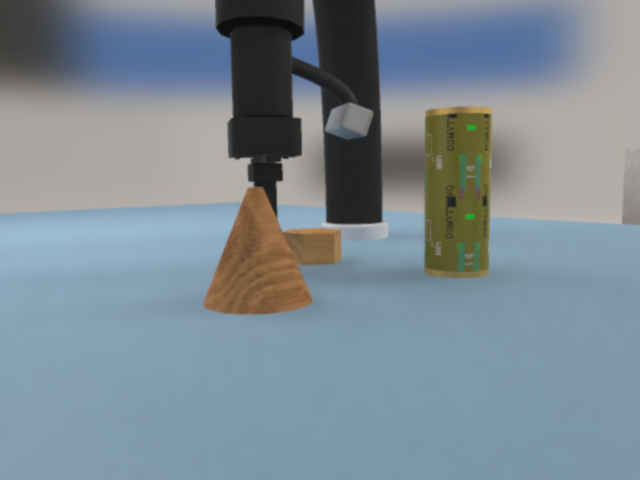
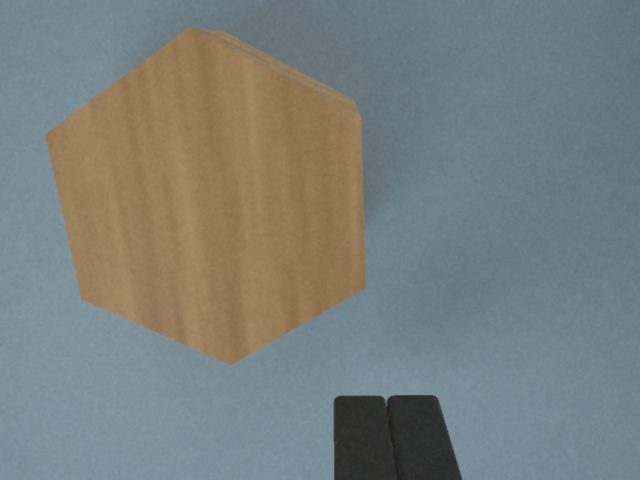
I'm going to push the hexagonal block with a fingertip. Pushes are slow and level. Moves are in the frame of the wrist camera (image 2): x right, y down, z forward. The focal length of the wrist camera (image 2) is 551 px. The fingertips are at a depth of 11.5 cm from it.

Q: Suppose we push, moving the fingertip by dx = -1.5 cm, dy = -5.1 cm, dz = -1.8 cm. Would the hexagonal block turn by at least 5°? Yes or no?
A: Yes

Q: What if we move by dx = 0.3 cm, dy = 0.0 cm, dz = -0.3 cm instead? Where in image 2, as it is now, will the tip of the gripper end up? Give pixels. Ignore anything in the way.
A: [402, 433]

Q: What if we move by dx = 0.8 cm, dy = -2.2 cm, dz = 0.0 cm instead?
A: [422, 323]
